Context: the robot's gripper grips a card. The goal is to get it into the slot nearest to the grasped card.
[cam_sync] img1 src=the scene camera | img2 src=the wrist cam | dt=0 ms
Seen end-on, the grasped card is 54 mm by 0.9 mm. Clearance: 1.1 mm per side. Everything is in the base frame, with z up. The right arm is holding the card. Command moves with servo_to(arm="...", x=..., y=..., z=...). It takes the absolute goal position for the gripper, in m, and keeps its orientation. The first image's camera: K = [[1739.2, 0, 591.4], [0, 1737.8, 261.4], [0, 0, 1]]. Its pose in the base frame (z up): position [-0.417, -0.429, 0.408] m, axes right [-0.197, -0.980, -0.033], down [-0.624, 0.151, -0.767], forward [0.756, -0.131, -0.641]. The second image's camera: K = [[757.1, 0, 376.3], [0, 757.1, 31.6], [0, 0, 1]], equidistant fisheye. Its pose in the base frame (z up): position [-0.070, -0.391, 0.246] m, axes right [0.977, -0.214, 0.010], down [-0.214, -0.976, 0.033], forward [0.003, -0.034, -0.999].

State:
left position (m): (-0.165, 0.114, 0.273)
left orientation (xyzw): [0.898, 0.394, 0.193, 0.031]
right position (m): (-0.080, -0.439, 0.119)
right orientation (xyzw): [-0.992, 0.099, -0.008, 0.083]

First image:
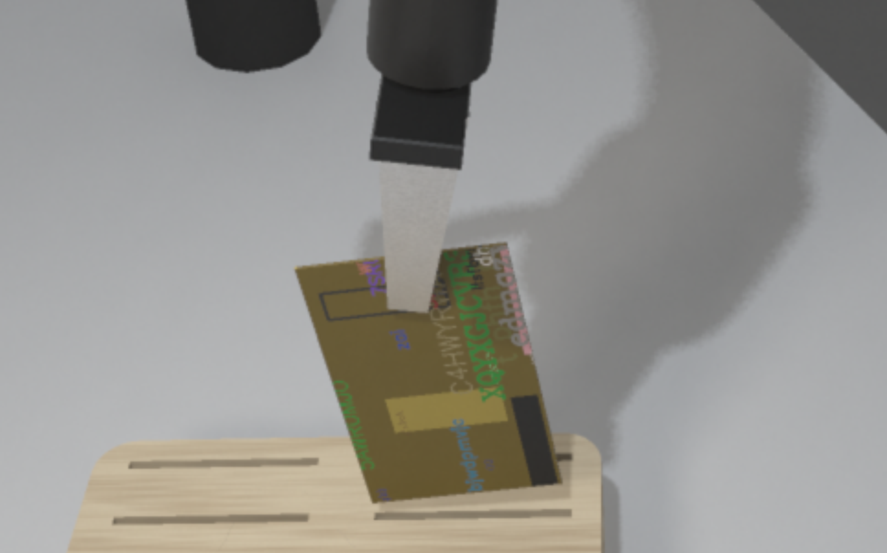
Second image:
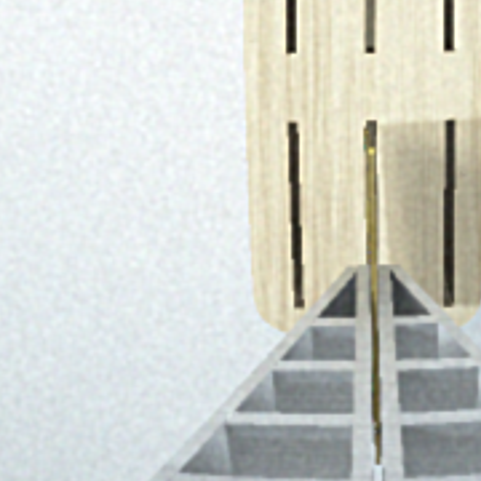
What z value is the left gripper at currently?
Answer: 0.273
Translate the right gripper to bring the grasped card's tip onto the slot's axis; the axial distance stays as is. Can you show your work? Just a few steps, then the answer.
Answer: Now at (-0.080, -0.439, 0.119)
Move by (0.001, -0.001, 0.000)
x: -0.080 + 0.001 = -0.079
y: -0.439 - 0.001 = -0.440
z: 0.119 + 0.000 = 0.119
So: servo_to(arm="right", x=-0.079, y=-0.440, z=0.119)
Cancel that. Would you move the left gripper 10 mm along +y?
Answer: servo_to(arm="left", x=-0.165, y=0.124, z=0.273)
